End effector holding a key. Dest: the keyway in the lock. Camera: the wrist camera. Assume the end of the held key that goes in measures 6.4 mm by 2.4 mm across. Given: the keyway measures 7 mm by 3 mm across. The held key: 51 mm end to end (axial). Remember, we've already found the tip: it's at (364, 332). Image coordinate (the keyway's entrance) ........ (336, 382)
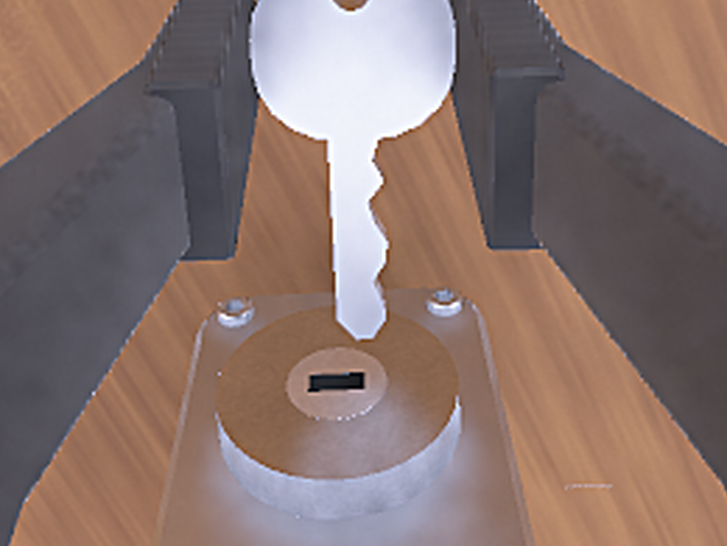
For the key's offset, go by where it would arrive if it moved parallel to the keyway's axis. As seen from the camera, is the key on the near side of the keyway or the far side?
far

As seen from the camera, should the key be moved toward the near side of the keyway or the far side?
near

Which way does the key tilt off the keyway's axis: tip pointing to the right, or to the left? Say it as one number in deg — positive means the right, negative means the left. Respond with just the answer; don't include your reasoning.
-1

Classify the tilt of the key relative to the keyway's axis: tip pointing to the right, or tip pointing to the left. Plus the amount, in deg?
Left, 1 degree

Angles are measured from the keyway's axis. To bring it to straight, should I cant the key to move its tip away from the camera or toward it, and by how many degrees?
Tip toward the camera, 4°

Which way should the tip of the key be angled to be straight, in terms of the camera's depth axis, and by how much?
Toward the camera, 4°

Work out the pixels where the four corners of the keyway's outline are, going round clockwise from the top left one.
(308, 375), (364, 372), (365, 389), (308, 392)

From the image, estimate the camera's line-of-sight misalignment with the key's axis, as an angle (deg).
48 degrees

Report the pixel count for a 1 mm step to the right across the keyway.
8.1

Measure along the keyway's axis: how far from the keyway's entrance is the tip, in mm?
4.9 mm

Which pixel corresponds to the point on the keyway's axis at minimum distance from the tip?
(334, 349)

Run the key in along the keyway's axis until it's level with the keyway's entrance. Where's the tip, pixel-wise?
(366, 364)

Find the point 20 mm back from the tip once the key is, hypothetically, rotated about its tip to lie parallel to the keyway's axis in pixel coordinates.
(354, 190)
